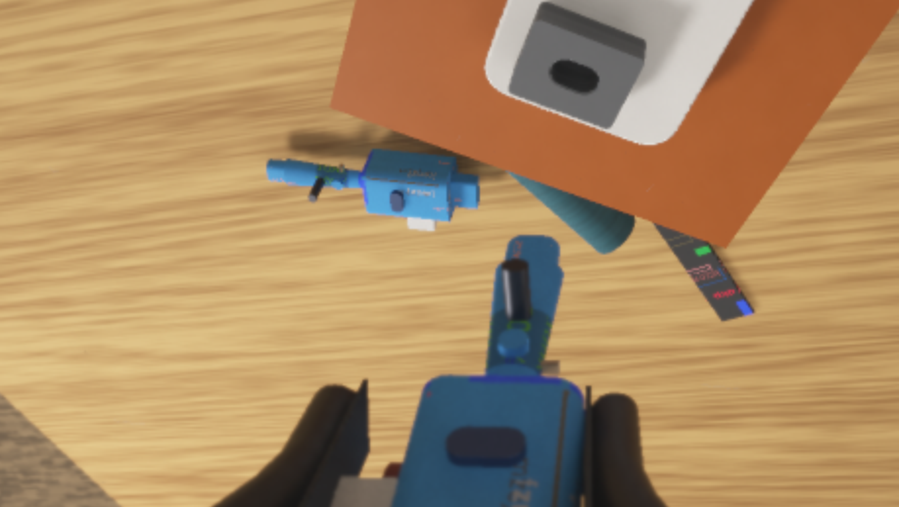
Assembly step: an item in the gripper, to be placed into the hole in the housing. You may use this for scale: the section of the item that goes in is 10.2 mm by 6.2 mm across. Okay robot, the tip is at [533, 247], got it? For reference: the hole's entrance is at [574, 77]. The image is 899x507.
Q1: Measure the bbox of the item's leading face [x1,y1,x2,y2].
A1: [508, 234, 559, 259]

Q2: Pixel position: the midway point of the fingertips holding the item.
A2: [477, 418]

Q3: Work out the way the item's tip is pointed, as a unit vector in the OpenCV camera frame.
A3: [0.04, -0.53, 0.84]

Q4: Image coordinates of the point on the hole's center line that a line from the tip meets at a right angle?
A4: [542, 231]

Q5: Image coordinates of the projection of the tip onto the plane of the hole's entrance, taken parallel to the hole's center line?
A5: [567, 92]

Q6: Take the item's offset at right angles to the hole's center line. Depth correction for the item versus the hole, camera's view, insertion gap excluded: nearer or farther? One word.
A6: nearer

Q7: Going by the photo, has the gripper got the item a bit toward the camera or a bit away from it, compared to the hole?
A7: A bit away from the camera, 5 mm.

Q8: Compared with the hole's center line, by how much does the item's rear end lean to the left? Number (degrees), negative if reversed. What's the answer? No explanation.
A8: -2

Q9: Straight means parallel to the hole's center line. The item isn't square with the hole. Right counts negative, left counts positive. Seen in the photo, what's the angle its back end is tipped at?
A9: -2°

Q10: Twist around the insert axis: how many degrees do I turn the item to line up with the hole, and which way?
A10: 23°, clockwise

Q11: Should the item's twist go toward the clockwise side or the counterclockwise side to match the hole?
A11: clockwise

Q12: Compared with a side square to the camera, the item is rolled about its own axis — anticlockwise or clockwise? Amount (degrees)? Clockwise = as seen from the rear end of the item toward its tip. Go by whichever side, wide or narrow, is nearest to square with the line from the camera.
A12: 10° anticlockwise

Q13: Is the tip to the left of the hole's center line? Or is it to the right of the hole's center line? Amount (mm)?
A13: 1 mm left

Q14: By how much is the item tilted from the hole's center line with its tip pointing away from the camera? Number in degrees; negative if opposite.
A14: 9

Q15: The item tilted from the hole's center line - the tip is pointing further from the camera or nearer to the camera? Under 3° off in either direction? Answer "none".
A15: further
